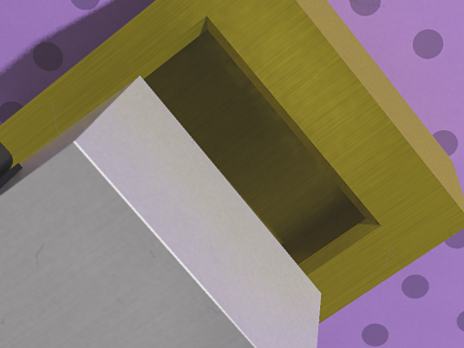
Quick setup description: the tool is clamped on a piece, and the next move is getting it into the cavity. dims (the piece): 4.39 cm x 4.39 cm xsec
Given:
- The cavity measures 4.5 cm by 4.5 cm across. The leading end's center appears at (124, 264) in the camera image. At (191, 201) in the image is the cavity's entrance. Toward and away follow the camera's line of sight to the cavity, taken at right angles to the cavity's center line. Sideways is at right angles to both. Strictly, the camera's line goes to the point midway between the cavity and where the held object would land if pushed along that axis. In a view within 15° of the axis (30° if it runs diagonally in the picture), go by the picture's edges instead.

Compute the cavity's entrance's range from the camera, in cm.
14.0 cm

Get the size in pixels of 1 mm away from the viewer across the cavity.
5.0

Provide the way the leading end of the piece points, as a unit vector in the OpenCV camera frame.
[0.01, -0.29, 0.96]

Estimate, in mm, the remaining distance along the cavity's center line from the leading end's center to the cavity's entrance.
20.2 mm

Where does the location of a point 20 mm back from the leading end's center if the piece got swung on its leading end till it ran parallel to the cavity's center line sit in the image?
(79, 344)

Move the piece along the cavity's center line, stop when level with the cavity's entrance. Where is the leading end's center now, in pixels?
(157, 206)

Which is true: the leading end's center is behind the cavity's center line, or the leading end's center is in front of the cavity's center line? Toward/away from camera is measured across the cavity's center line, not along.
behind

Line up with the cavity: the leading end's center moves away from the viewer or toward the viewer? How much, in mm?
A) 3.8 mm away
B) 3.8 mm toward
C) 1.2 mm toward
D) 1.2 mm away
B

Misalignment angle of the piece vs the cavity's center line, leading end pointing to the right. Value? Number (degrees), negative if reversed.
0

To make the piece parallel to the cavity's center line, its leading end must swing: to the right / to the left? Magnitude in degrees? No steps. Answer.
0 deg

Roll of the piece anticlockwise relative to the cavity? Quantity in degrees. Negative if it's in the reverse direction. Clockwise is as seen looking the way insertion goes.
-2

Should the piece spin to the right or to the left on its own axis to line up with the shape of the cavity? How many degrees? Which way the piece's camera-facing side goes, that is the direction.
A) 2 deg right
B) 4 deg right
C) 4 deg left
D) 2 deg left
D

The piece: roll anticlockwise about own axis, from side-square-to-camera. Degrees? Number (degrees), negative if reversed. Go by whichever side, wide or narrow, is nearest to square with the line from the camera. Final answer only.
-23
